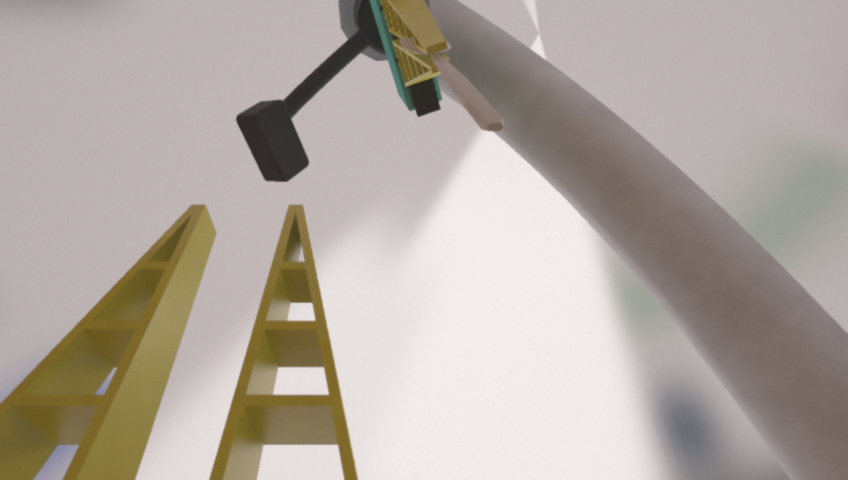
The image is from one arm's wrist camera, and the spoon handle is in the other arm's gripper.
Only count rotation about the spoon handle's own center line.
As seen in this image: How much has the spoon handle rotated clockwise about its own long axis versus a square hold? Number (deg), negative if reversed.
+17

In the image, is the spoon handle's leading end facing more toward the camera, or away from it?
Toward

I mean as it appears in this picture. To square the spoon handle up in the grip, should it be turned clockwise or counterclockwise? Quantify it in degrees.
17° counterclockwise

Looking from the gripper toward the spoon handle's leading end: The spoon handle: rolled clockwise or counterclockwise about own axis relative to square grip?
Counterclockwise
